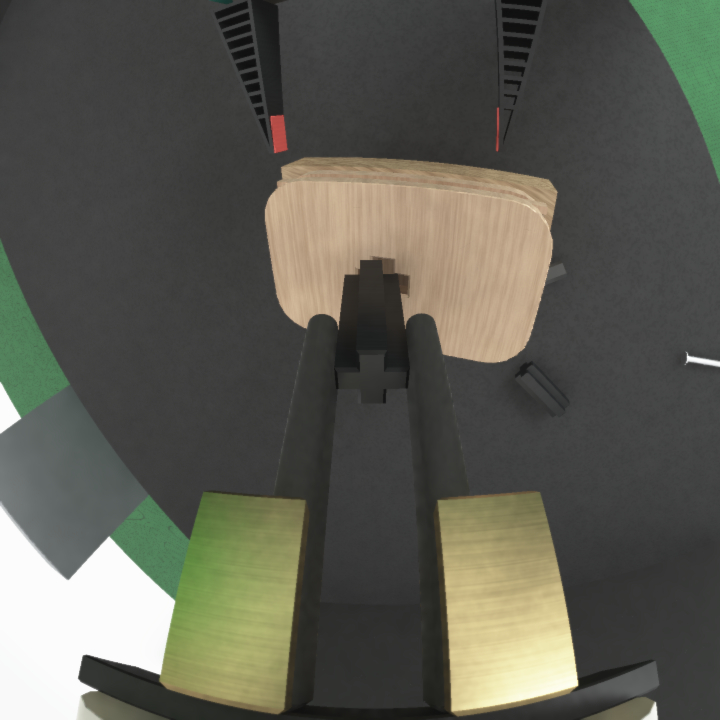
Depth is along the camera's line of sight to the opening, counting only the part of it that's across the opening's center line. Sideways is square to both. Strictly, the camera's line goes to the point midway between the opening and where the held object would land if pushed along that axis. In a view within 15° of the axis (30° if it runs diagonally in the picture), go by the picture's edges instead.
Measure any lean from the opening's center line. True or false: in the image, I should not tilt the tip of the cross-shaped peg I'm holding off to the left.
True
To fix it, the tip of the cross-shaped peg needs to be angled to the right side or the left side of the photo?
It needs to be angled to the right side.
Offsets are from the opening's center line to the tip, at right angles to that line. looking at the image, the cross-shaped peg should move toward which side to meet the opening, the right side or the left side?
the right side
